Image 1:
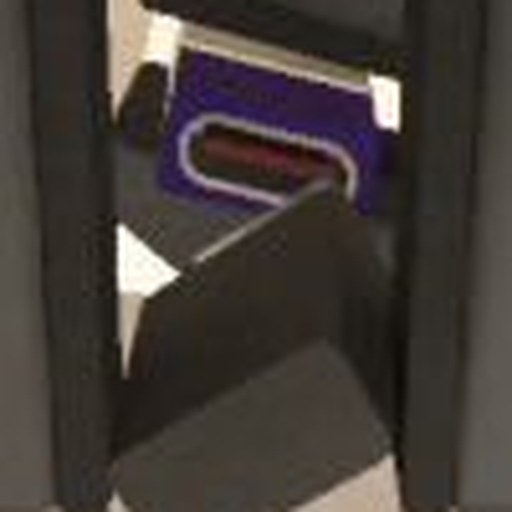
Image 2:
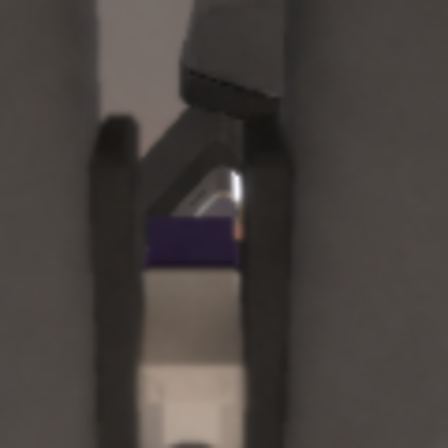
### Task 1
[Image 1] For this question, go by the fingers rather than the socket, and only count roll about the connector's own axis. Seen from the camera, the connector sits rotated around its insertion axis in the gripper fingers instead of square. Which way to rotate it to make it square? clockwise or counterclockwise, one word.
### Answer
clockwise

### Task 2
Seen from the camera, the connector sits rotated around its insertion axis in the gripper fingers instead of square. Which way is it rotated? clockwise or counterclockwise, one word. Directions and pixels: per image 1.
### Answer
counterclockwise

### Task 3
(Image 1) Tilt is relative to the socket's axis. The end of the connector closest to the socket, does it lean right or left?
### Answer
It leans right.

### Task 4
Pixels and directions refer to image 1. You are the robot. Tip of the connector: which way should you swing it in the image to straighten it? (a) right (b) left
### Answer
b

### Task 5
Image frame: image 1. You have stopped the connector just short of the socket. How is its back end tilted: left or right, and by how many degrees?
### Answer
Left, 2°

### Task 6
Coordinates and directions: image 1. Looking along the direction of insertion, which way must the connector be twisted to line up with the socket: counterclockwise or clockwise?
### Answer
clockwise

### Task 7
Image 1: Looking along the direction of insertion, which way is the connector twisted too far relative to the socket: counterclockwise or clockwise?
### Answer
counterclockwise
